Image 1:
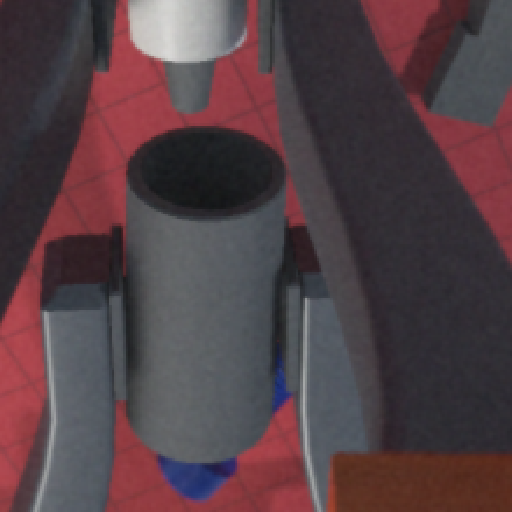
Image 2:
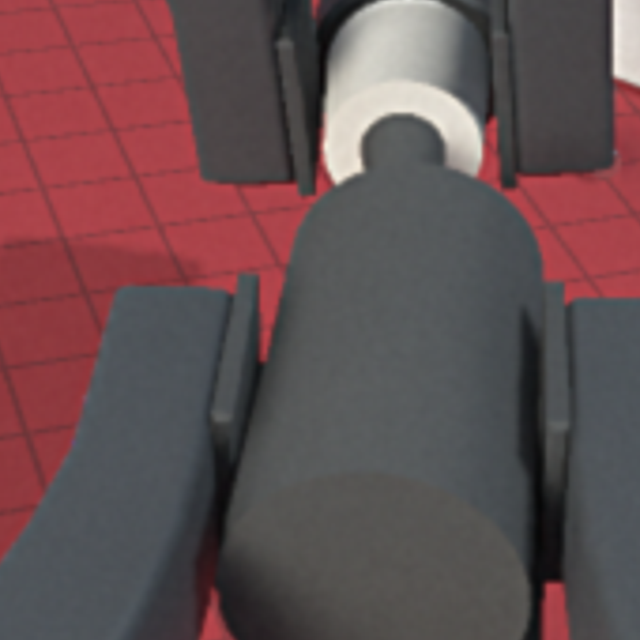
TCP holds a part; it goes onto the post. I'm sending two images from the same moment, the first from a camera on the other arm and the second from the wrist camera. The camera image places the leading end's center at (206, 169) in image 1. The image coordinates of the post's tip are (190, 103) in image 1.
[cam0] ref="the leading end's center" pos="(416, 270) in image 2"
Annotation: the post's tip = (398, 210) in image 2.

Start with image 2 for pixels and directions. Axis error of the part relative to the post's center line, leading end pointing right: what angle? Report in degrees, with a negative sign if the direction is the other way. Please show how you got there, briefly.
Leading end at (416, 270)
30 mm back along its center line: (378, 546)
If it were straight, that would be at (399, 547)
The difference has a component of 20.8 px left
At about 16.95 px/mm, that's 20.8 / 16.95 = 1.2 mm
Its back end leans asin(1.2 / 30) = 2° that way, so its leading end points right
So: 2
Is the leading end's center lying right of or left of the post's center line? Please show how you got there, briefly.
Leading end at (416, 270), post at (398, 210)
Gap along the axis ≈ 8.6 mm
Pushed straight on, it lands at (420, 208)
Its miss has a component of 22.4 px right
Scale that way ≈ 13.43 px/mm
Offset = 22.4 / 13.43 = 1.7 mm
So: right
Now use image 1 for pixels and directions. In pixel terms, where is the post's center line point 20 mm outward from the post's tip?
(193, 250)
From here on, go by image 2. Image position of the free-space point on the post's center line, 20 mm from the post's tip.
(385, 366)
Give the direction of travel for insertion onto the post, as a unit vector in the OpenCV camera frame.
[0.04, -0.53, 0.85]
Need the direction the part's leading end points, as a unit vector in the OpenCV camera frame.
[0.08, -0.52, 0.85]
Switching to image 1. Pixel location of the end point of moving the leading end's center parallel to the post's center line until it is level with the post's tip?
(205, 103)
